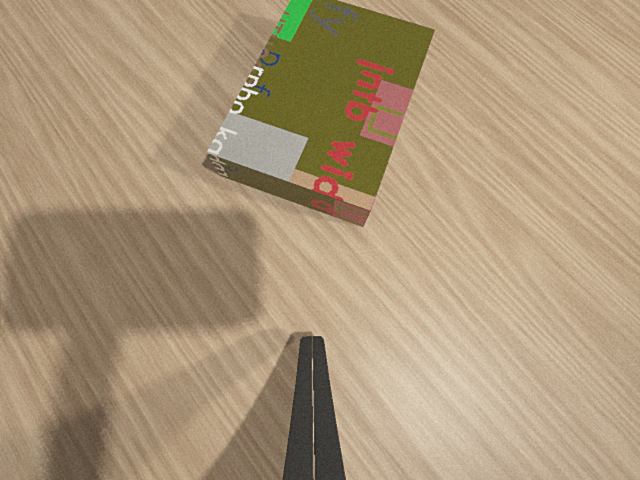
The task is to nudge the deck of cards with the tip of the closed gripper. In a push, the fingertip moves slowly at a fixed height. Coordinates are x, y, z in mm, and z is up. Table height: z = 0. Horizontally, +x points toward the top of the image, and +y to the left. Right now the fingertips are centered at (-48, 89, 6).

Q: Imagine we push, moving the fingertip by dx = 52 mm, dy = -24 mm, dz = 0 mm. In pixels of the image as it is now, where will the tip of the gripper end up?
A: (378, 191)

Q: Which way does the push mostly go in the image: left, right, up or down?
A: up

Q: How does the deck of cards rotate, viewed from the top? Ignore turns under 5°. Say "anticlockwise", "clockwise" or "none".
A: anticlockwise

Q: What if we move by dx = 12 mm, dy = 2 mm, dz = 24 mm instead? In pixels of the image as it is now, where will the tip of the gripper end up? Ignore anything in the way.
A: (304, 292)

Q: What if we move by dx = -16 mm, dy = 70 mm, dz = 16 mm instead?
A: (30, 407)
